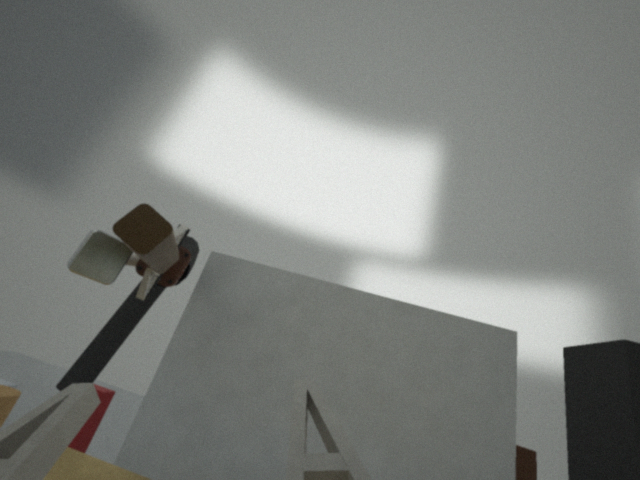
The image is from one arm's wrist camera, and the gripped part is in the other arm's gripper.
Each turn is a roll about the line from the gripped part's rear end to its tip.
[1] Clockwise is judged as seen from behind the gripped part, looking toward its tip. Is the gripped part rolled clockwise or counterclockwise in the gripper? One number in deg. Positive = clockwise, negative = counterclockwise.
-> -16
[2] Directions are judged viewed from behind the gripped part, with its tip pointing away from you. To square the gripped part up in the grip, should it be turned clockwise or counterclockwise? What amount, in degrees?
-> Clockwise, 16 degrees
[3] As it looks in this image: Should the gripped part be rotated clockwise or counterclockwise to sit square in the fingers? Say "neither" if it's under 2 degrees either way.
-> Counterclockwise
